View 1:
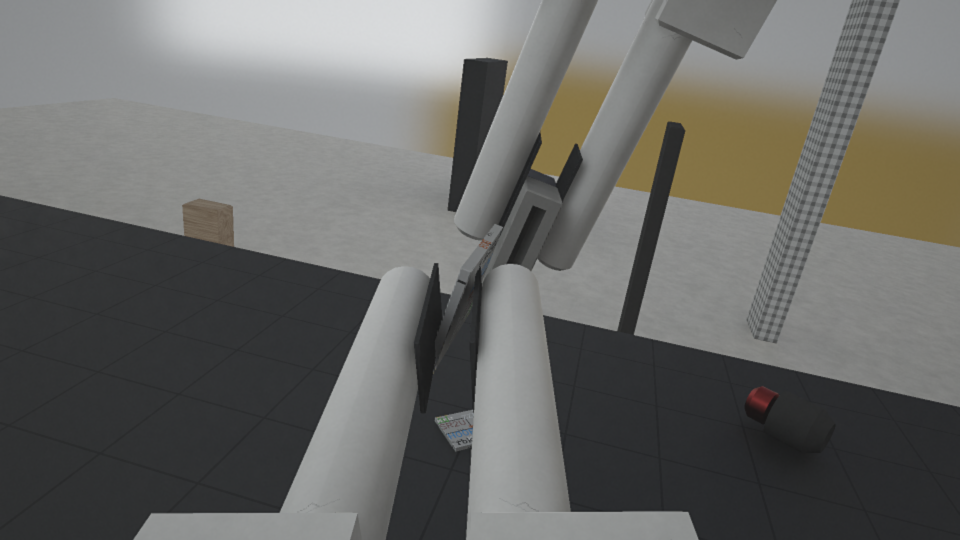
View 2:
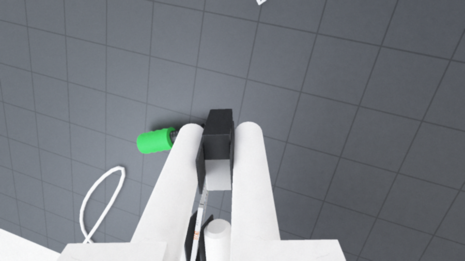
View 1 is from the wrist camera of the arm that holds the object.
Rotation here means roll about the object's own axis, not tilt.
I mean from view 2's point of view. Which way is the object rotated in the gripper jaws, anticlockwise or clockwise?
anticlockwise
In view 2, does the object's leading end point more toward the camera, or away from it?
toward
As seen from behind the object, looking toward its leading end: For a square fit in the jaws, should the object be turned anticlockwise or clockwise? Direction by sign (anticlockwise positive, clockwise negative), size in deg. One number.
+22
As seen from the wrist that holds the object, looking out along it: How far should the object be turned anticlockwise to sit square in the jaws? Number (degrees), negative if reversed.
+22
